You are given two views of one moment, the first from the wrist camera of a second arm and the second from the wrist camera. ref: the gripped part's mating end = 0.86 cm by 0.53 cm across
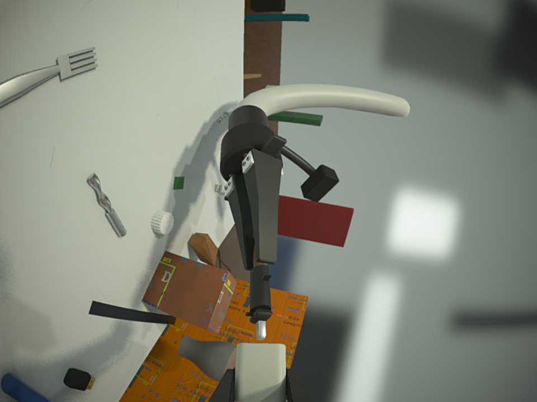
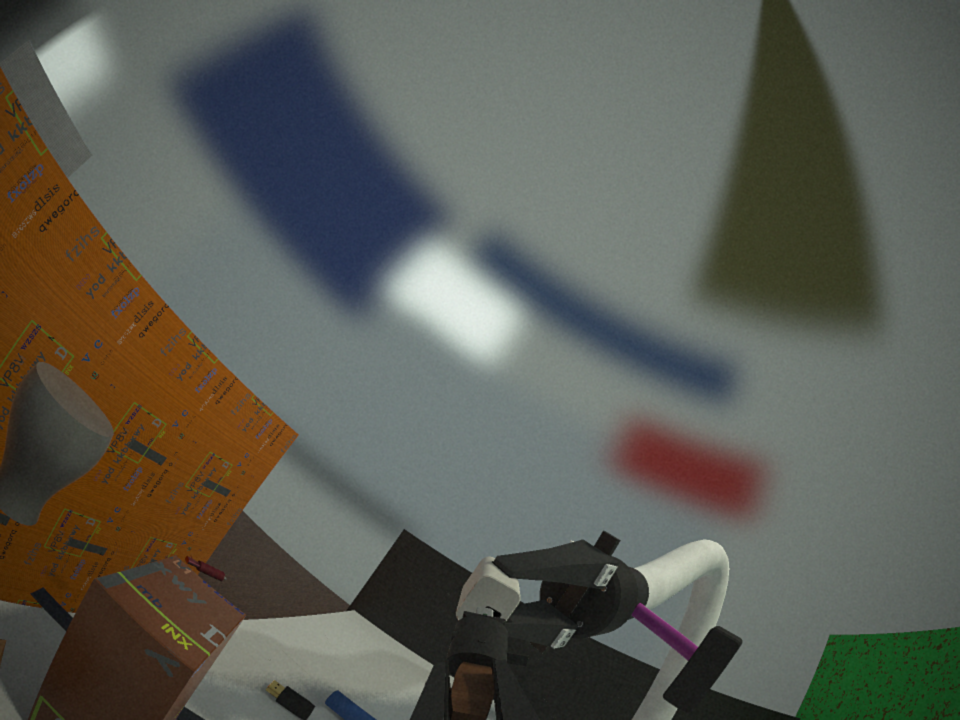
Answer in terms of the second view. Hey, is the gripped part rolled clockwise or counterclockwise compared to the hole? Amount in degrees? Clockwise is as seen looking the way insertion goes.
20° counterclockwise
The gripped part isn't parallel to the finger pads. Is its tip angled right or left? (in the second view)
Right
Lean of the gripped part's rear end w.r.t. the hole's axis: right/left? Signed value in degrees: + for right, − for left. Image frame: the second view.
-1
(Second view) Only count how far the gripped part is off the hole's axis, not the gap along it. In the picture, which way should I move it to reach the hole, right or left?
right
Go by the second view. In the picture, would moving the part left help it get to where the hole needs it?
No
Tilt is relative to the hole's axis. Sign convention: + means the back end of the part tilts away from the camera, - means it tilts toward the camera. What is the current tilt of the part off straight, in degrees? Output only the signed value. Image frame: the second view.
+3
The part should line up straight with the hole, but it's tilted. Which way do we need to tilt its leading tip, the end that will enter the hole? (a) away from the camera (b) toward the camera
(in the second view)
a
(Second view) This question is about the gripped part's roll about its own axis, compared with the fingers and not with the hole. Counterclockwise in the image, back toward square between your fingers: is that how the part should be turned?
Yes
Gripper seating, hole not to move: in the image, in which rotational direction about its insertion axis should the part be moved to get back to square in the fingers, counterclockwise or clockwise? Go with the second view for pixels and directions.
Counterclockwise
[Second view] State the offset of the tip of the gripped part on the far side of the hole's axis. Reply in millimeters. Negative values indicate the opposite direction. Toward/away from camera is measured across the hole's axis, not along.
-4.4
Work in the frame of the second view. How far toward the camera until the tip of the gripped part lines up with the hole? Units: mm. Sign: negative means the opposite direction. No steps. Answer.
-4.4
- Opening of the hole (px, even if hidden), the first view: (257, 346)
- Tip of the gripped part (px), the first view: (261, 339)
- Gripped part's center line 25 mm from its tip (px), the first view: (260, 307)
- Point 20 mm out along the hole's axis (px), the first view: (258, 319)
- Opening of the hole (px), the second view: (491, 614)
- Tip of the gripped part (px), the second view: (484, 610)
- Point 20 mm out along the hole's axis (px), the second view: (490, 629)
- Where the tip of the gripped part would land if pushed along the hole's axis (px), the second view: (484, 606)
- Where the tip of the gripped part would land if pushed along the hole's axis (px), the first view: (260, 347)
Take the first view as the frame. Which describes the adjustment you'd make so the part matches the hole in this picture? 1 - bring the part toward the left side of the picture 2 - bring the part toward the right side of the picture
1
